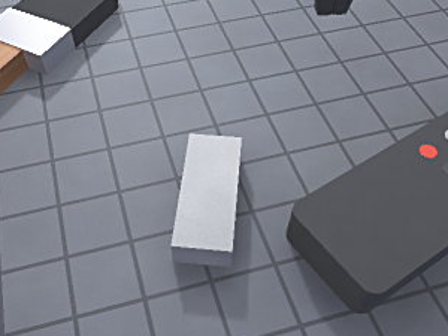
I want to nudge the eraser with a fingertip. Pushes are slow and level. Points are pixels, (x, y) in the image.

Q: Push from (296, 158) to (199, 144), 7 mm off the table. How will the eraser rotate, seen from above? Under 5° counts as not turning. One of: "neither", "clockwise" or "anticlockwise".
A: anticlockwise

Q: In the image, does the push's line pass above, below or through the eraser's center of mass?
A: Above it

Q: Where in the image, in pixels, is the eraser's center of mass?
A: (208, 196)
